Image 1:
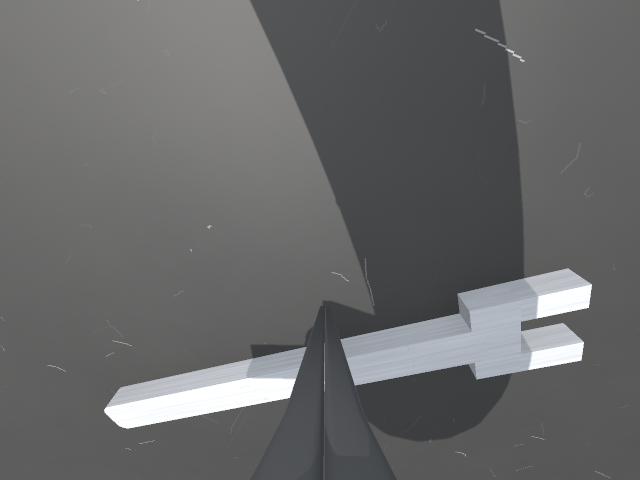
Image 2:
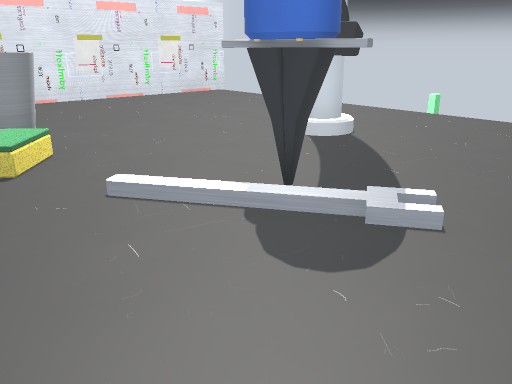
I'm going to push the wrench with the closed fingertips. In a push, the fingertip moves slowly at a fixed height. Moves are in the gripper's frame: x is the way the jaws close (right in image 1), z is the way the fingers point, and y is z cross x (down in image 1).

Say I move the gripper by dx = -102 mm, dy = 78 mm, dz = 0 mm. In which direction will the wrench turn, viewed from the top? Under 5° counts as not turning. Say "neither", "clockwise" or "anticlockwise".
anticlockwise

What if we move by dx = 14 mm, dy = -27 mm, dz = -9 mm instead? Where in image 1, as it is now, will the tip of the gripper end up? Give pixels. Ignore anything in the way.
(358, 274)

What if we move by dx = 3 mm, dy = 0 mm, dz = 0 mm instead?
(331, 311)

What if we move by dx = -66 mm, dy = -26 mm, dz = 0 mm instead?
(175, 262)

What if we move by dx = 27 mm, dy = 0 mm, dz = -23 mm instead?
(390, 349)
